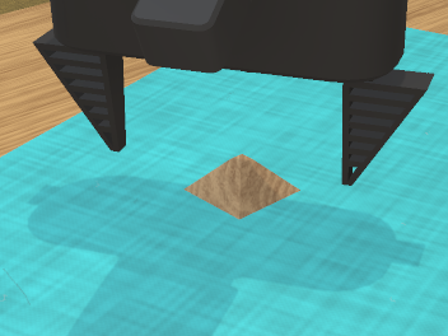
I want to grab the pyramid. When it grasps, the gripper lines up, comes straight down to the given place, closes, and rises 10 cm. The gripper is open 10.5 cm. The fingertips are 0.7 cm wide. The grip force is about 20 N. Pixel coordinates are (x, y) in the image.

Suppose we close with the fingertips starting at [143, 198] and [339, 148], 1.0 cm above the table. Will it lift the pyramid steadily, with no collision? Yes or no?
No
